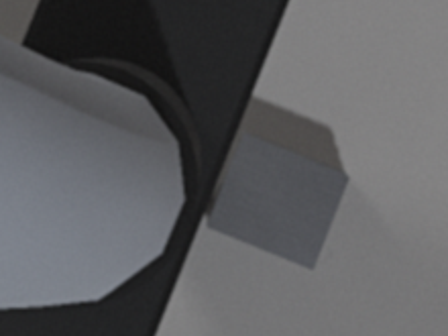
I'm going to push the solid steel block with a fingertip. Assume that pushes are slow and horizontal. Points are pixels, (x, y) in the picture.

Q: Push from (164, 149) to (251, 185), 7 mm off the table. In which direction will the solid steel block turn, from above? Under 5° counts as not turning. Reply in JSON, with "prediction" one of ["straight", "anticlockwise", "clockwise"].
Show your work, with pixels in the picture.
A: In the picture, it goes mostly right.
The center of mass is at (277, 197).
The push's line passes through the center of mass.
Pushing right, through the center of mass, slides it with almost no turn.
Answer: {"prediction": "straight"}
